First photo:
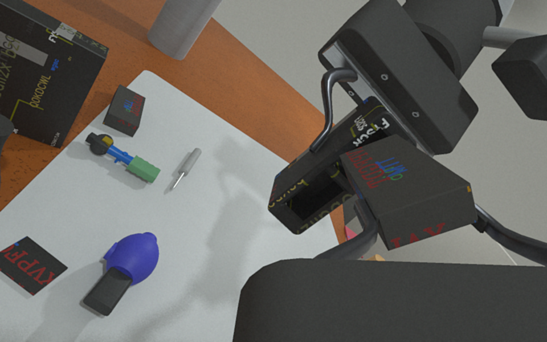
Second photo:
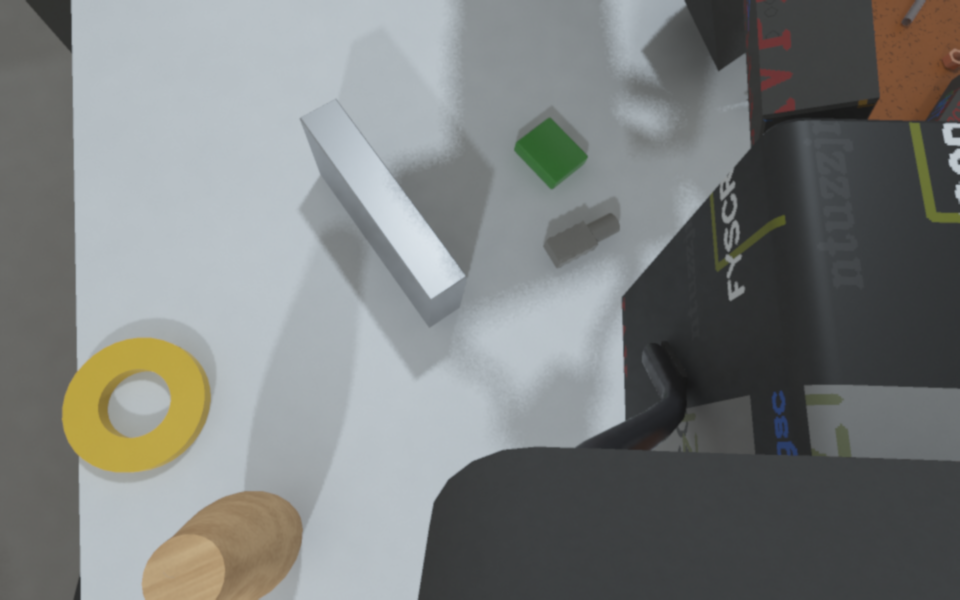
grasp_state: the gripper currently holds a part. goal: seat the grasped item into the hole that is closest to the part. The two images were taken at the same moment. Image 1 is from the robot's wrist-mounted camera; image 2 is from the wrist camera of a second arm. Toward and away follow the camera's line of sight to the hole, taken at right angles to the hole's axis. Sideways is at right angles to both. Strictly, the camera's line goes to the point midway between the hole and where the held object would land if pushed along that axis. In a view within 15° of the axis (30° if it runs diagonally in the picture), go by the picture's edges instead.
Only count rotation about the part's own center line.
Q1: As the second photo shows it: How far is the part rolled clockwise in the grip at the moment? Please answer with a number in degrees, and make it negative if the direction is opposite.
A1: 24

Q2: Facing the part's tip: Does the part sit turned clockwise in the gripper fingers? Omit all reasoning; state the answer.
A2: yes

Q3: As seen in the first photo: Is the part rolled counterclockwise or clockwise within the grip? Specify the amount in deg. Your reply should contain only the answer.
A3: 24 degrees counterclockwise

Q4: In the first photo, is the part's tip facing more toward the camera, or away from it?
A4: away

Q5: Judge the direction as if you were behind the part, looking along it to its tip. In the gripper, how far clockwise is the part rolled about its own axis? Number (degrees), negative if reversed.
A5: -24
